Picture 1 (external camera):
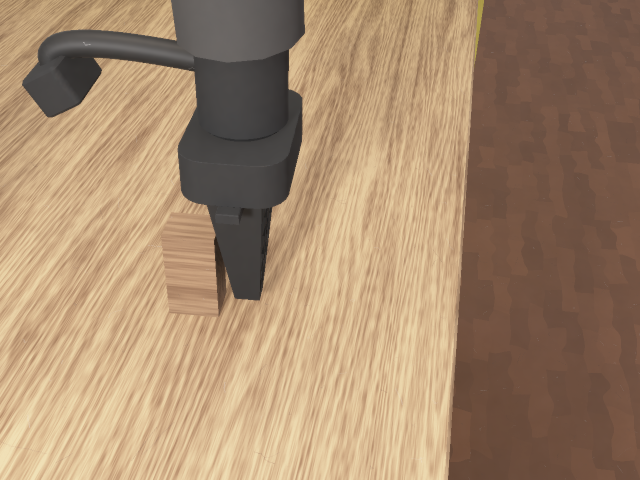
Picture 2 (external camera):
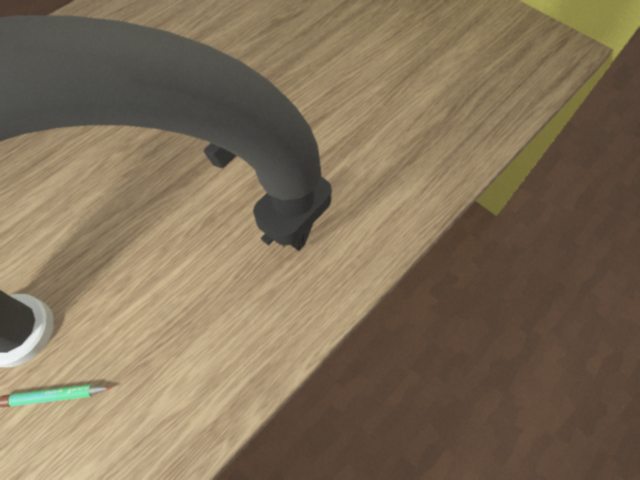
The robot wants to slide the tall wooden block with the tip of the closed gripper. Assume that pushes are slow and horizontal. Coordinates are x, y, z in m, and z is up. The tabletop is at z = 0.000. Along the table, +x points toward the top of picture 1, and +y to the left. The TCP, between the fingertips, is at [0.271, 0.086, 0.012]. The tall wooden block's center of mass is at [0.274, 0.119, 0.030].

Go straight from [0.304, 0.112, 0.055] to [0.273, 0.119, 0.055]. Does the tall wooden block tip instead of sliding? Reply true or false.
true
